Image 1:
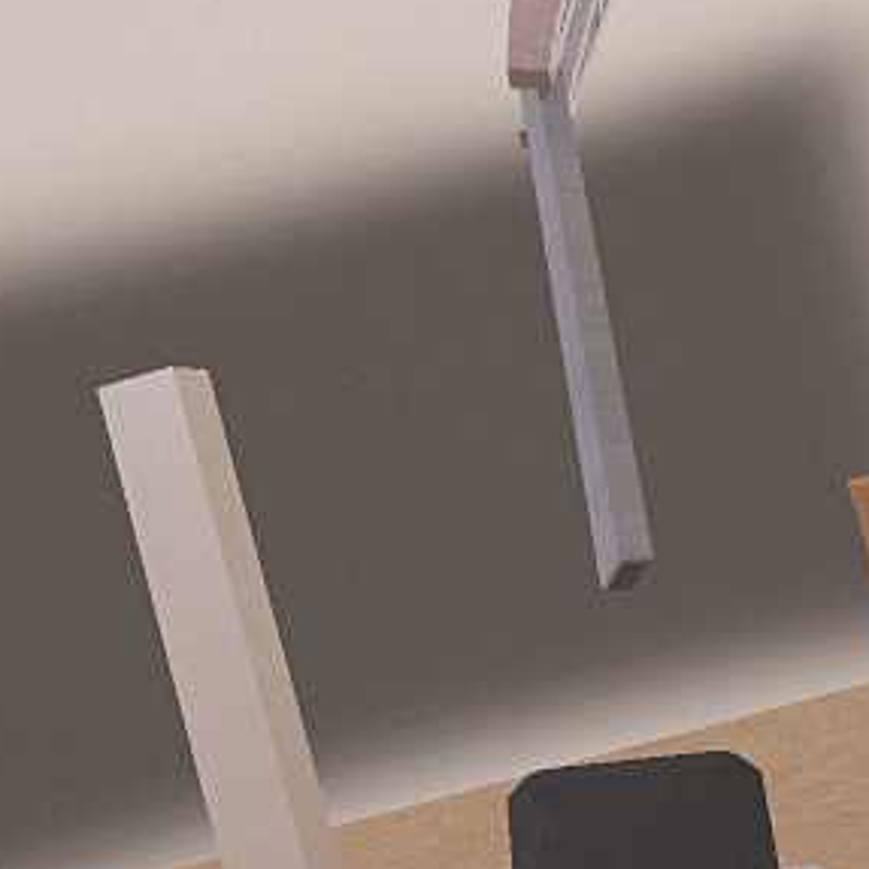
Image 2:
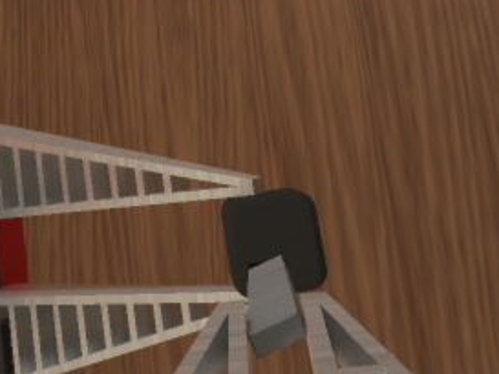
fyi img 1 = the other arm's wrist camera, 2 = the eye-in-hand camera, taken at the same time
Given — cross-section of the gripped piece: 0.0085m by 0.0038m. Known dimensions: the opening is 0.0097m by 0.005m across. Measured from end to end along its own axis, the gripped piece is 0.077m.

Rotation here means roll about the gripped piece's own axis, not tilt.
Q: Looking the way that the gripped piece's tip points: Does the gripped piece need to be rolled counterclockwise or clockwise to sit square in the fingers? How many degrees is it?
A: Clockwise, 18°
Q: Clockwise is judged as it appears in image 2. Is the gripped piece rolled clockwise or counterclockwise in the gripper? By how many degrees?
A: Counterclockwise, 18°
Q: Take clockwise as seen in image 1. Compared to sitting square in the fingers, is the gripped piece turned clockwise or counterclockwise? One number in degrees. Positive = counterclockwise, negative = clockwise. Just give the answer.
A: -18
